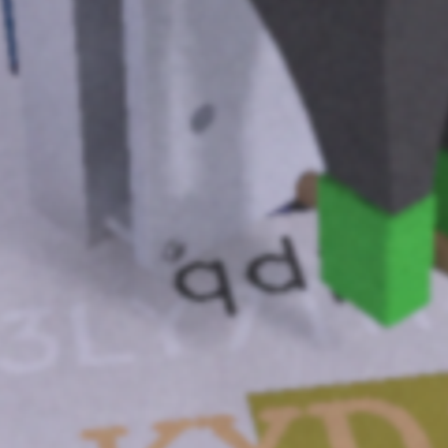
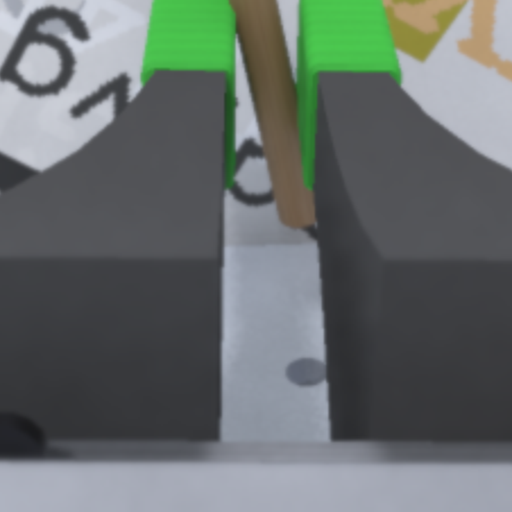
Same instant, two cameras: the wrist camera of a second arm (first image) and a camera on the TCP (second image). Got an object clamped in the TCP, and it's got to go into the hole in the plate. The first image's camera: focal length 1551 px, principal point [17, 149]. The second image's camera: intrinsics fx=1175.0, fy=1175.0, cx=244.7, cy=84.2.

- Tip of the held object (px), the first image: [301, 182]
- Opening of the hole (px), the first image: [202, 118]
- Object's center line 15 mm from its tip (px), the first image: [380, 222]
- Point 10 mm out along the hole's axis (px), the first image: [243, 143]
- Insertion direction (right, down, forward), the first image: [-0.61, -0.43, 0.67]
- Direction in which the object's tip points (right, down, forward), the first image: [-0.72, -0.41, 0.56]
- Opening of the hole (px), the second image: [306, 371]
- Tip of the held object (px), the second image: [301, 220]
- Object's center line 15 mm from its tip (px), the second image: [278, 113]
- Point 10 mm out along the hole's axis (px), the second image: [304, 311]
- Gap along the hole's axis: 24 mm
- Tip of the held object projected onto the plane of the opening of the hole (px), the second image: [308, 369]
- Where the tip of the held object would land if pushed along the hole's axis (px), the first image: [201, 121]

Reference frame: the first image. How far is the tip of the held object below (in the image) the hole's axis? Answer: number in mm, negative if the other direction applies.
1

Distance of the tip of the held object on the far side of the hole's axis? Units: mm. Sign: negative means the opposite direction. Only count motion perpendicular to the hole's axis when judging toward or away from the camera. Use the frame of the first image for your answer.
0

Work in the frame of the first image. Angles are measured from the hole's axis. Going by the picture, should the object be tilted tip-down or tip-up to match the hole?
tip-up

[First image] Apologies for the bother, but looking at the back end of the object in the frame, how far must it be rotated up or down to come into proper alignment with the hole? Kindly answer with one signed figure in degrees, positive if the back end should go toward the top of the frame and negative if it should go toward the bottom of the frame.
-4°

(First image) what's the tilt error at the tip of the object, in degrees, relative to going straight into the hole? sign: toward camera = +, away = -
+9°

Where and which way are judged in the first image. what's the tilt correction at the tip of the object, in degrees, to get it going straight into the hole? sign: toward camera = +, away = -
-9°

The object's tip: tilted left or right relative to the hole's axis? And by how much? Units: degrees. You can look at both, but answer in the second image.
9° right

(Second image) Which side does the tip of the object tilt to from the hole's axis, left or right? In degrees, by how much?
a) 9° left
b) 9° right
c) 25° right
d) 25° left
b
